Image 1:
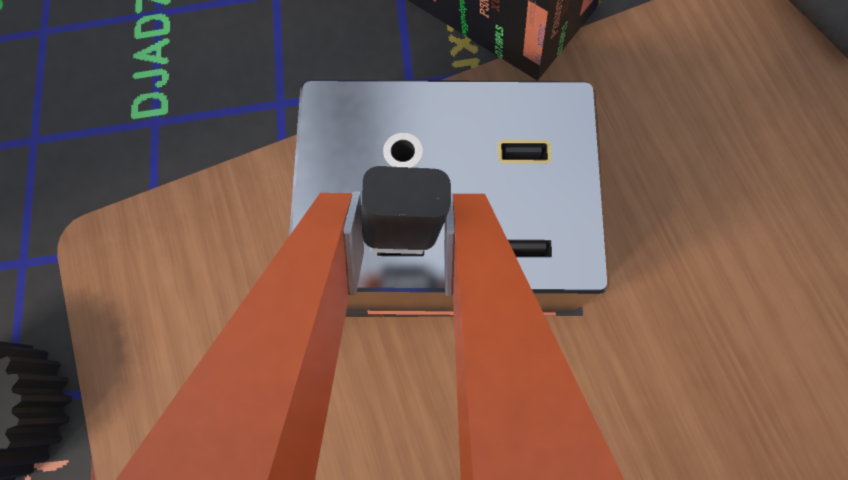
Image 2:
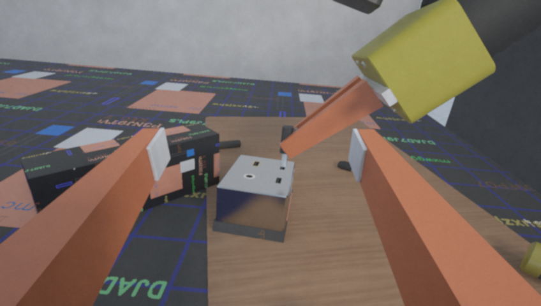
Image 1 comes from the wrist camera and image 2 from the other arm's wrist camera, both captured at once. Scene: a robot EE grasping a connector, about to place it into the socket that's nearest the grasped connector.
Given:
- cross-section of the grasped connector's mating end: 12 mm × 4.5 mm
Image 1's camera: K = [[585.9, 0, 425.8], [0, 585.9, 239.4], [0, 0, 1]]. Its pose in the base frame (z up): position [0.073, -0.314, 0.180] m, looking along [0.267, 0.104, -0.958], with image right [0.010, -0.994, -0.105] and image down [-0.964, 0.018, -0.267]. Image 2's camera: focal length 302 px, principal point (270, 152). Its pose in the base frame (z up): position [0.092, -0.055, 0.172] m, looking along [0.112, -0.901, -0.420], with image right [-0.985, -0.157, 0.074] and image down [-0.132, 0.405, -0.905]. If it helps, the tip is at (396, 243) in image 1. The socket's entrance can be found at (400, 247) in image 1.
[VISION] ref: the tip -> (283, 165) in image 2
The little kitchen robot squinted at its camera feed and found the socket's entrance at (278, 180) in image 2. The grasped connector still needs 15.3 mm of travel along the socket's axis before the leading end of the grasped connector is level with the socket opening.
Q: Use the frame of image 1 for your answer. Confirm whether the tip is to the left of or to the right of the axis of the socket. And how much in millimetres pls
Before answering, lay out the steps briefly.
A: Tip at (396, 243), socket at (400, 247)
Gap along the axis ≈ 15.3 mm
Pushed straight in, it lands at (400, 259)
Its miss has a component of 0.4 px to the left
Scale that way ≈ 3.87 px/mm
Offset = 0.4 / 3.87 = 0.1 mm
Final answer: Left, 0.1 mm

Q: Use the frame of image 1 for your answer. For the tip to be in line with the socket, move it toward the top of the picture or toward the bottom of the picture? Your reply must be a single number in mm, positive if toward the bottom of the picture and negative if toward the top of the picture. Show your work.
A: Tip at (396, 243), socket at (400, 247)
Gap along the axis ≈ 15.3 mm
Pushed straight in, it lands at (400, 259)
Its miss has a component of 12.0 px toward the bottom of the picture
Scale that way ≈ 3.76 px/mm
Offset = 12.0 / 3.76 = 3.2 mm
Final answer: -3.2

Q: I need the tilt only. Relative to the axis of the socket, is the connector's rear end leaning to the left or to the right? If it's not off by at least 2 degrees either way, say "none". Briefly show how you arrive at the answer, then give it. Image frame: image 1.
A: Tip at (396, 243)
30 mm back along its center line: (405, 200)
If it were straight, that would be at (387, 201)
The difference has a component of 17.4 px to the right
At about 5.46 px/mm, that's 17.4 / 5.46 = 3.2 mm
Its rear end leans asin(3.2 / 30) = 6° that way, so its tip points to the left
Final answer: Right

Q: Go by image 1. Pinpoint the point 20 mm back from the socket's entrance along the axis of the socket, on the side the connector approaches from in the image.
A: (396, 224)

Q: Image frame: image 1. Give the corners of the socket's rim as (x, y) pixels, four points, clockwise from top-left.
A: (377, 238), (424, 238), (424, 256), (376, 256)

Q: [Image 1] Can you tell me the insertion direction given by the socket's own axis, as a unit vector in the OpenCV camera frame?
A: [0.01, 0.27, 0.96]

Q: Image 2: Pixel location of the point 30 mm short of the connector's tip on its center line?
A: (287, 132)

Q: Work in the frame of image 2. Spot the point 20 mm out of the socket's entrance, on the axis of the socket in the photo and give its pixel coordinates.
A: (280, 159)

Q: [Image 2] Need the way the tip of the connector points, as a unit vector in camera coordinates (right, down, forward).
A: [-0.10, 0.97, 0.23]

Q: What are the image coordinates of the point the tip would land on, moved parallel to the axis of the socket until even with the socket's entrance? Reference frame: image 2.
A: (282, 181)
